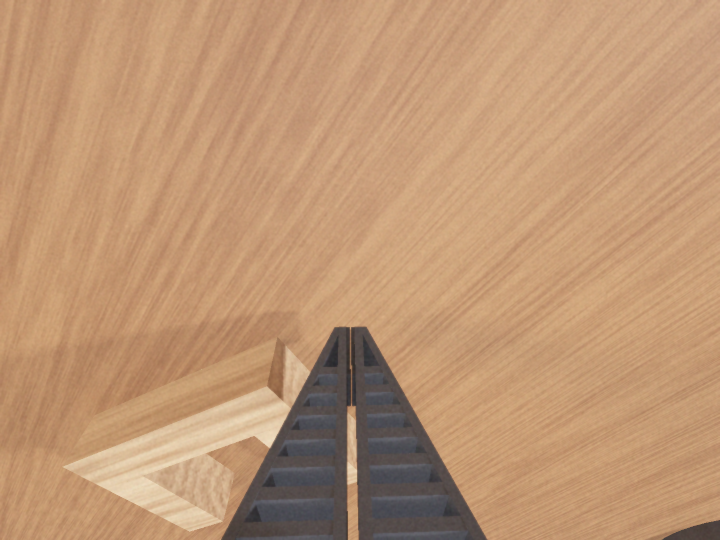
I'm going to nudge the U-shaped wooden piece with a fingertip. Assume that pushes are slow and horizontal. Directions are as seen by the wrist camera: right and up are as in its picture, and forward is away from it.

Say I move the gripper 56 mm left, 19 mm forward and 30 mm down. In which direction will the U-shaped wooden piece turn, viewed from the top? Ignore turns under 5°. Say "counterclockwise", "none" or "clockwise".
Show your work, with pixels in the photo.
The push goes from (350, 342) to (216, 406).
In the photo, it goes mostly left.
The center of mass is at (216, 438). Projected to the push's height, it's at (214, 447).
The push's line passes above the center of mass.
Pushing left, above the center of mass, turns it counterclockwise.
Answer: counterclockwise
